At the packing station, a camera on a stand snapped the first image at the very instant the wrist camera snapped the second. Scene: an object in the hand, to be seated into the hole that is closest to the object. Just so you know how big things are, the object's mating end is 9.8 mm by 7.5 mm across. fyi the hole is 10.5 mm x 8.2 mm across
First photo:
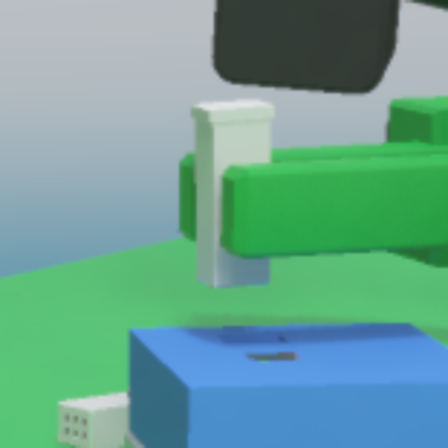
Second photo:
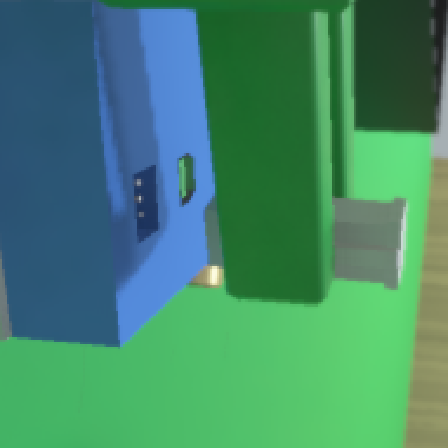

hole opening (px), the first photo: (252, 338)
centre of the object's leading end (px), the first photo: (233, 282)
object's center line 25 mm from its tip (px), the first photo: (232, 130)
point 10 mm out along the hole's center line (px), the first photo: (253, 278)
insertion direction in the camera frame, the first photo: [0.02, 0.98, 0.21]
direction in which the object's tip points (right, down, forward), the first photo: [0.05, 0.97, 0.23]
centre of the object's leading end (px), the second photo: (212, 227)
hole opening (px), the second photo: (146, 203)
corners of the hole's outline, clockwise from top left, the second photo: (132, 175), (154, 163), (159, 229), (138, 244)
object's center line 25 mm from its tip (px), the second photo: (374, 241)
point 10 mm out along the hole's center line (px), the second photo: (209, 207)
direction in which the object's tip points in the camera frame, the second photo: [-0.99, -0.09, 0.14]
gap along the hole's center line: 10 mm
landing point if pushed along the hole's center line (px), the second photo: (153, 223)
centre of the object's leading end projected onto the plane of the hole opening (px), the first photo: (232, 341)
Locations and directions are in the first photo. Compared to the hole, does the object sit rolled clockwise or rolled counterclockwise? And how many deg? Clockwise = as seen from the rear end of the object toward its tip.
counterclockwise, 12 degrees
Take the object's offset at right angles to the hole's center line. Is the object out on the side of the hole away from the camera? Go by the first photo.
No
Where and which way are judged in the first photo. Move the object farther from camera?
Yes
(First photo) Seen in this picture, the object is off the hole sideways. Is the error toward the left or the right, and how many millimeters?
Toward the left, 3 mm
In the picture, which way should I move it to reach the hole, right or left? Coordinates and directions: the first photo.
right
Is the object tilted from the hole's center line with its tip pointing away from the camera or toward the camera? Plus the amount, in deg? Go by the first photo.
away, 2 degrees
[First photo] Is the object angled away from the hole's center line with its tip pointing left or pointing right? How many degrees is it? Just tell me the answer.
right, 1 degree
